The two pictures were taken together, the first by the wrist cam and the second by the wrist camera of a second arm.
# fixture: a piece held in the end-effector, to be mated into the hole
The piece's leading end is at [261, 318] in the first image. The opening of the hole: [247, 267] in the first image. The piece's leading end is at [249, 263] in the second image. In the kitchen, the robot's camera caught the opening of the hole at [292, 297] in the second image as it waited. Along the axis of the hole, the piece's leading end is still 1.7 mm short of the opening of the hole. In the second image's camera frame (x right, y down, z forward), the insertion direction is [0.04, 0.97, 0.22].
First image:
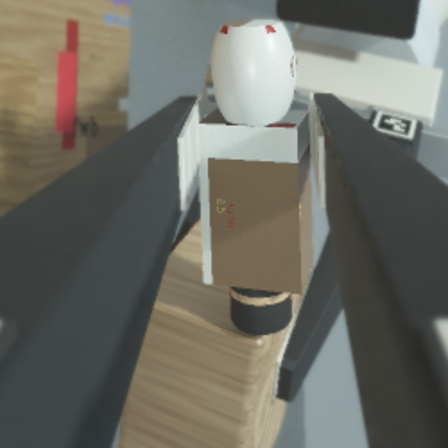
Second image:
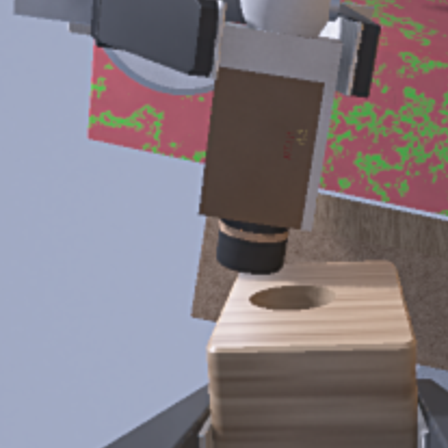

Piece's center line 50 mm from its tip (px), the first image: [254, 98]
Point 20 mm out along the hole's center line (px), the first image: [257, 195]
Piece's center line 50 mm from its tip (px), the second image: [286, 9]
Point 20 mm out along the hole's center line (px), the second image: [288, 187]
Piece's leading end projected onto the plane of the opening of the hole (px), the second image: [249, 271]
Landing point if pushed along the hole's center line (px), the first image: [260, 324]
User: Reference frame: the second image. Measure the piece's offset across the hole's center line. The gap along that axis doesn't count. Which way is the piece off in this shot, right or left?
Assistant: It's off to the left.
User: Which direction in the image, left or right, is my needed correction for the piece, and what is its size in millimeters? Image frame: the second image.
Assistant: Right, 7.9 mm
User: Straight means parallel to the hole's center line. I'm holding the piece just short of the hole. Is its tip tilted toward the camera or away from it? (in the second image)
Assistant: Away from the camera.
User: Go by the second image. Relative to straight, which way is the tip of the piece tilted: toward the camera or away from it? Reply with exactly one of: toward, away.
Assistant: away
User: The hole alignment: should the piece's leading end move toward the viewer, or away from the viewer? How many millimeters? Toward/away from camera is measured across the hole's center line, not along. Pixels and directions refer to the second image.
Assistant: Toward, 19.9 mm
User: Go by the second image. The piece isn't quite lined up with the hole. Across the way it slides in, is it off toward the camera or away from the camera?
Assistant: away
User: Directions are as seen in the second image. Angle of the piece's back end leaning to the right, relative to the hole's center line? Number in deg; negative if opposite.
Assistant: 11
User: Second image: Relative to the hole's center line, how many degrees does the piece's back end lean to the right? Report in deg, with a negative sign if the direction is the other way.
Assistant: 11
